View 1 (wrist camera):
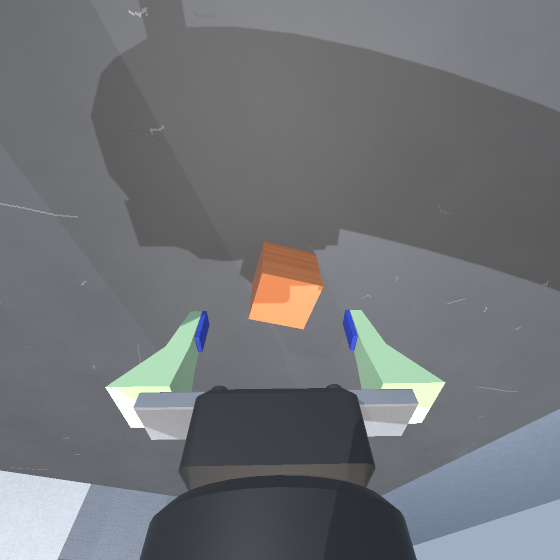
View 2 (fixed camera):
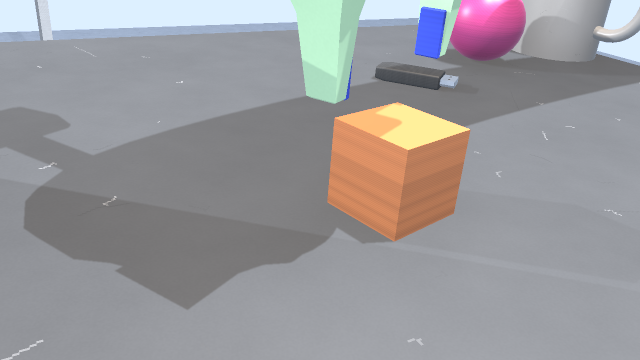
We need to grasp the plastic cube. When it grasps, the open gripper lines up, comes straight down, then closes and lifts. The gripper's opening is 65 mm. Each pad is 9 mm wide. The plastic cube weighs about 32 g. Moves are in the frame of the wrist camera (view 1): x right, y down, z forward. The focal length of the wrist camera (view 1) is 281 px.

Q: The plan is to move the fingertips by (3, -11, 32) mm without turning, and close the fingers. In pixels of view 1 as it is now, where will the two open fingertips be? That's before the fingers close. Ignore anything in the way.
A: (226, 291) and (336, 290)

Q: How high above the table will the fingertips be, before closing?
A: 17 mm

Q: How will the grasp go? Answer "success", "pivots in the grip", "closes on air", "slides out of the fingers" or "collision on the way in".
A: success

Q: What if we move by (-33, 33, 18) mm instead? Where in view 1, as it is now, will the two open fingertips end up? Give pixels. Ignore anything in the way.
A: (156, 374) and (275, 372)
